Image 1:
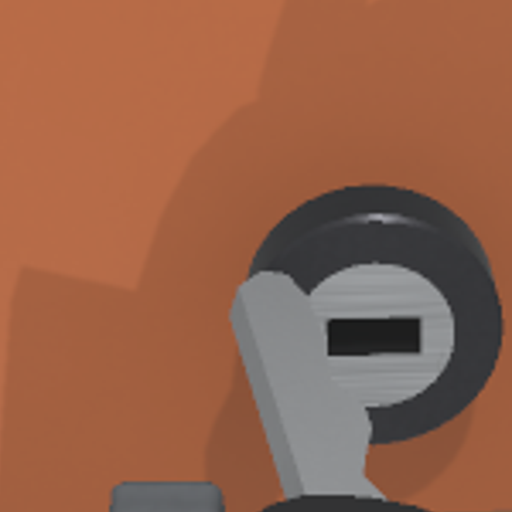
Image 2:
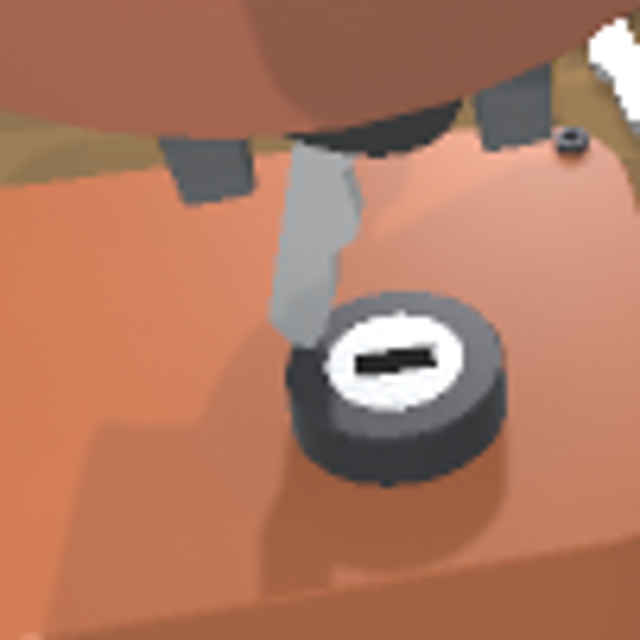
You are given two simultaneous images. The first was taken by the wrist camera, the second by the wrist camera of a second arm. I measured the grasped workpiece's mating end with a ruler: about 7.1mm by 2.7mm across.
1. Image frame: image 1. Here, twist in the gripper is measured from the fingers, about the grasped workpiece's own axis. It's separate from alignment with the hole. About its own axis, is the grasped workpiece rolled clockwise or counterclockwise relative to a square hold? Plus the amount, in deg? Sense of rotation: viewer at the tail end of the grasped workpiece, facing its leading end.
Clockwise, 19°

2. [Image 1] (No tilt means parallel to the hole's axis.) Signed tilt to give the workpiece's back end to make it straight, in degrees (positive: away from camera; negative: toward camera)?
-9°

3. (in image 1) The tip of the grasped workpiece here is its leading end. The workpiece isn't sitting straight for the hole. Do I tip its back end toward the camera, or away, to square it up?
Toward

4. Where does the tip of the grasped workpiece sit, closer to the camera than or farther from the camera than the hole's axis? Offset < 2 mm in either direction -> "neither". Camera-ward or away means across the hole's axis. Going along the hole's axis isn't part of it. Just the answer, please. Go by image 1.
Closer

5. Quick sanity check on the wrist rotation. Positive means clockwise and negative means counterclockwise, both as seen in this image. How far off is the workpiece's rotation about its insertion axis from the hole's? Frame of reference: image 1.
17°
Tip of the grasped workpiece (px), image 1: (269, 286)
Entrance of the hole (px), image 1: (374, 336)
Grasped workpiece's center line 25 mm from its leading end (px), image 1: (339, 485)
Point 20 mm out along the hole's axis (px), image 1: (391, 464)
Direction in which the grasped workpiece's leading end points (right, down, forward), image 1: [-0.24, -0.63, 0.73]
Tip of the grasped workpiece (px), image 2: (303, 335)
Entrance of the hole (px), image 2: (395, 361)
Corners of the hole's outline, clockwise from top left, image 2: (353, 355), (433, 343), (437, 367), (356, 379)
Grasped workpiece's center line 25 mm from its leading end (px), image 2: (332, 162)
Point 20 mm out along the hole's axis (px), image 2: (380, 206)
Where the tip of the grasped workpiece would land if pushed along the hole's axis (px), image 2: (304, 339)
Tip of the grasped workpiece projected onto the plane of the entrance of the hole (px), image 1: (269, 284)

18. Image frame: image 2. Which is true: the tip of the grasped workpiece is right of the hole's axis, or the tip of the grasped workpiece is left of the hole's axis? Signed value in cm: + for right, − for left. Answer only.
-0.84

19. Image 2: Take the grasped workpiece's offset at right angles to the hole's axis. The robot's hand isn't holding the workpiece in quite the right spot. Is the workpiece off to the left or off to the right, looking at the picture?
It's off to the left.

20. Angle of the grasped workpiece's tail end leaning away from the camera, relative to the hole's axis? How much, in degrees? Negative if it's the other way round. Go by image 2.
-8

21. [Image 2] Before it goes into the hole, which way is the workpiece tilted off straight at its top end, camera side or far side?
Camera side

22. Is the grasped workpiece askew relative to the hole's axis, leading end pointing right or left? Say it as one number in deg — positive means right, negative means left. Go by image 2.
-11
